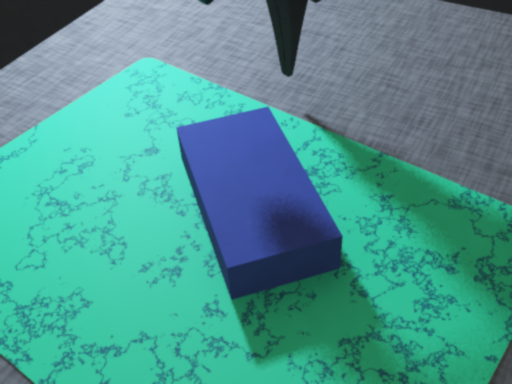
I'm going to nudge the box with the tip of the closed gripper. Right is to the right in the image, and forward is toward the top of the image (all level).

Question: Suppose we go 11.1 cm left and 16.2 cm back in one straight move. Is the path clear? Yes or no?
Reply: No
